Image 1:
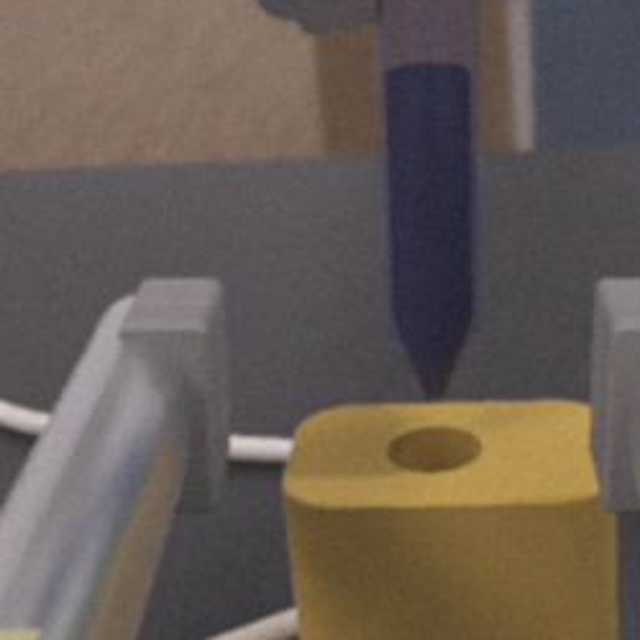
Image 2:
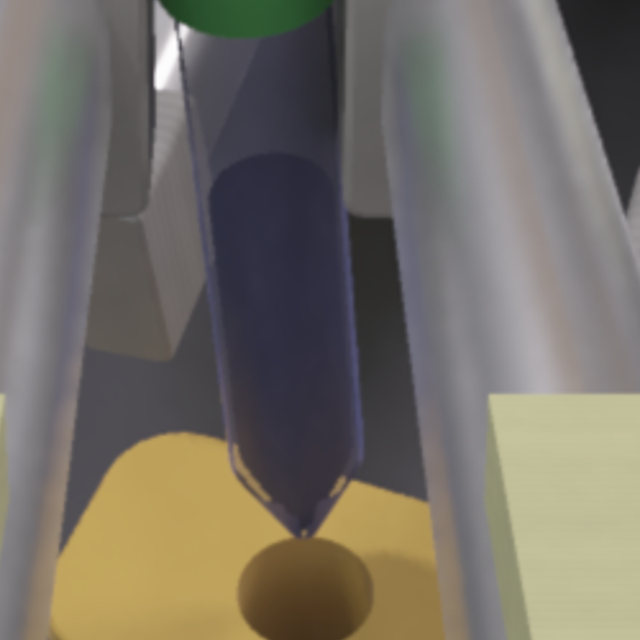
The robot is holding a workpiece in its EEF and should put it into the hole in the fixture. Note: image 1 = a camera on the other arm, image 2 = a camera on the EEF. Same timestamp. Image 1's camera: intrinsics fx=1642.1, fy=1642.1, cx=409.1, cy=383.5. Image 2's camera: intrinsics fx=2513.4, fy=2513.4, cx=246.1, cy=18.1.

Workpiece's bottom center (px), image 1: (434, 399)
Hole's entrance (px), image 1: (434, 449)
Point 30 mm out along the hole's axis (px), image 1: (418, 197)
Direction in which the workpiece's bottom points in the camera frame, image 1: [0.03, 0.90, 0.43]
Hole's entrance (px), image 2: (305, 592)
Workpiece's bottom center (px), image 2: (303, 525)
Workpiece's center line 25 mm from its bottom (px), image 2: (282, 310)
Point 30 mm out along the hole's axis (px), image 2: (297, 340)
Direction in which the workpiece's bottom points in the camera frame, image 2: [0.08, 0.75, 0.66]
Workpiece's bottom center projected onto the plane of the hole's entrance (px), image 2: (305, 578)
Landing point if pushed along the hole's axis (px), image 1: (438, 454)

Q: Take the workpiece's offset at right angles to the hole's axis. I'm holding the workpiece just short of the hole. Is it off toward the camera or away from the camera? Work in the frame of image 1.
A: It's off toward the camera.

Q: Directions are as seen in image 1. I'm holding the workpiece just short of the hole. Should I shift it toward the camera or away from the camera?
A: I should shift it away from the camera.

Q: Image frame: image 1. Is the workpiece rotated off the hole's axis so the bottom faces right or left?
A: Left

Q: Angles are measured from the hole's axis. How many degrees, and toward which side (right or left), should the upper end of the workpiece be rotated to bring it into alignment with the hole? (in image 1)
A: 2.2° to the left

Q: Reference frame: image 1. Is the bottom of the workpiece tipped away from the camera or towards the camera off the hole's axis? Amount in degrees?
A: 0.8 degrees towards

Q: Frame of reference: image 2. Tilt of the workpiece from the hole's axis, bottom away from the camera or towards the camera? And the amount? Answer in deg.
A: 0.0 degrees
